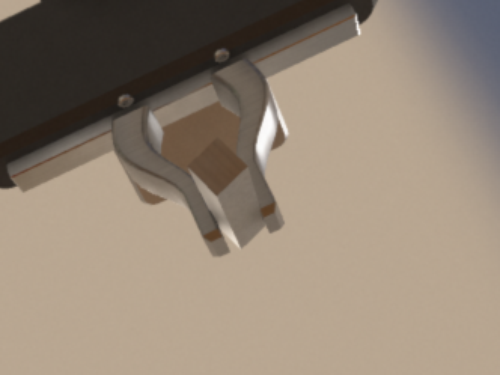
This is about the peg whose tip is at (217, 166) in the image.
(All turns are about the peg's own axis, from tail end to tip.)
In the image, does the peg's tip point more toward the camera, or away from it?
toward
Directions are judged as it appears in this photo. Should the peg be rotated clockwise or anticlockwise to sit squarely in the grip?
clockwise
